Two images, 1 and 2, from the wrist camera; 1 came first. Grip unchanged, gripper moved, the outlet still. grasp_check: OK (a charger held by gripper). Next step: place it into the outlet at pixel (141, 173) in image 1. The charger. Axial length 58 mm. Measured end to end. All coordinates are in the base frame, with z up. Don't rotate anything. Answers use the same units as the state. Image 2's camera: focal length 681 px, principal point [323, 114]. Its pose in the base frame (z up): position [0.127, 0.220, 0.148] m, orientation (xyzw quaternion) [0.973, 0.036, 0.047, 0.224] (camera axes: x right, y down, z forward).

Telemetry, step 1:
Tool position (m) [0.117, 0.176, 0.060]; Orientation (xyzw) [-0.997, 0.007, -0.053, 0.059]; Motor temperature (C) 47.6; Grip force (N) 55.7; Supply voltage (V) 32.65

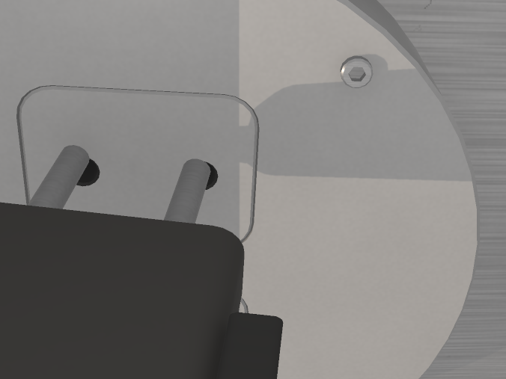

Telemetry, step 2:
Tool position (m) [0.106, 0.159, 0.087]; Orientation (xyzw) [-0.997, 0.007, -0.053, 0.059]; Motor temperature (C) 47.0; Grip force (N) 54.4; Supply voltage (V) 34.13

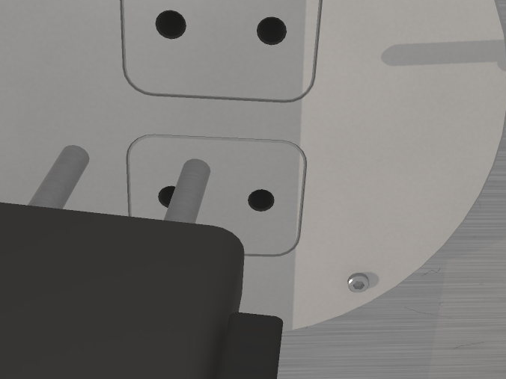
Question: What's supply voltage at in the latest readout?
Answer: 34.13 V
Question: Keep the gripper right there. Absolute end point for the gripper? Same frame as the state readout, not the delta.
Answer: [0.106, 0.159, 0.087]
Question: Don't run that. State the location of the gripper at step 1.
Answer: [0.117, 0.176, 0.060]
